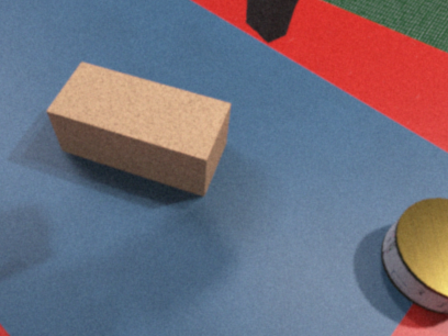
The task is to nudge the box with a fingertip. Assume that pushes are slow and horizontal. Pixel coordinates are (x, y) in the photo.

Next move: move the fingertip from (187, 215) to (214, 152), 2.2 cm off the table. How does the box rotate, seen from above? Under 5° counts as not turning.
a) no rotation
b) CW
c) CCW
c
